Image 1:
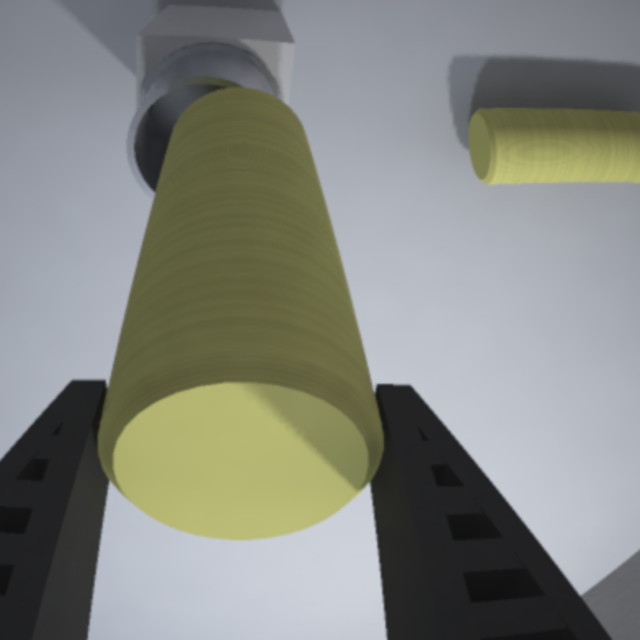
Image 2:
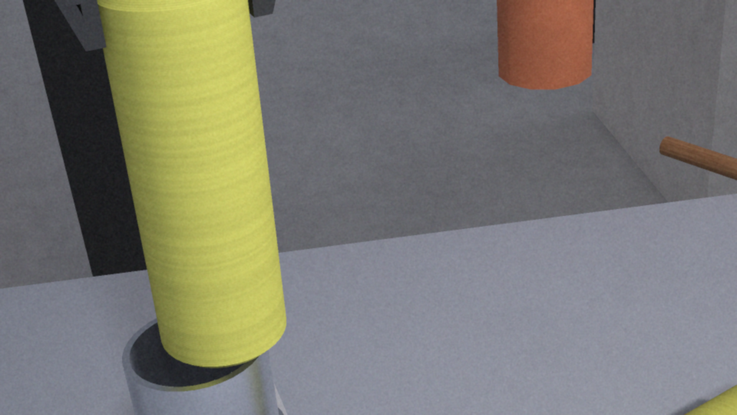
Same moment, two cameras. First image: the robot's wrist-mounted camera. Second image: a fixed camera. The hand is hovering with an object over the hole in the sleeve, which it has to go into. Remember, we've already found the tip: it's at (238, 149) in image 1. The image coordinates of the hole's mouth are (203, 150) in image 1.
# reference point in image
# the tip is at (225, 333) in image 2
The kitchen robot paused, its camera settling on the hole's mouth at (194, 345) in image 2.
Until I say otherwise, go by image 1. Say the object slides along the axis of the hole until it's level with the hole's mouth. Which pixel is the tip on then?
(238, 148)

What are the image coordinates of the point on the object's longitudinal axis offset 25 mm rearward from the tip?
(239, 195)

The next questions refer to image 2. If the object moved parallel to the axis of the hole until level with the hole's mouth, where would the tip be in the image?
(225, 335)

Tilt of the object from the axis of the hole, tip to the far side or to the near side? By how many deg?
1° to the far side

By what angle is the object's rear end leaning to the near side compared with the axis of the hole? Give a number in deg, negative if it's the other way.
1

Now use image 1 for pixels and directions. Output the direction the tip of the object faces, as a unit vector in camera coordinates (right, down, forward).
[0.00, -0.71, 0.71]

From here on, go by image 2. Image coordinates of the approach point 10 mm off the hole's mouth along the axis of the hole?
(187, 312)

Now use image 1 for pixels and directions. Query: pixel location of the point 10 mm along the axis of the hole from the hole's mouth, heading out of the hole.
(200, 165)

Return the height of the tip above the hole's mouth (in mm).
0.5

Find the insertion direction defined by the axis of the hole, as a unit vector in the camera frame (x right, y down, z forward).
[0.01, -0.69, 0.72]

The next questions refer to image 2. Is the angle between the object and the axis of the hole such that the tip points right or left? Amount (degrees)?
1° left

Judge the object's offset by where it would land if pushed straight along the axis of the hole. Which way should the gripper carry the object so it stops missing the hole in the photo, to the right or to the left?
It should carry it to the left.

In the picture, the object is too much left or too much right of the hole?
Too much right

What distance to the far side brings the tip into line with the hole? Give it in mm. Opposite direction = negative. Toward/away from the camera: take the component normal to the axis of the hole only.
-1.6

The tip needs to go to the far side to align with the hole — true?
no

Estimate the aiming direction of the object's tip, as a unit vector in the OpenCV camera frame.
[0.06, 0.87, 0.49]

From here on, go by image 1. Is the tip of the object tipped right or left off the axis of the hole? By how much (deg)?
1° left
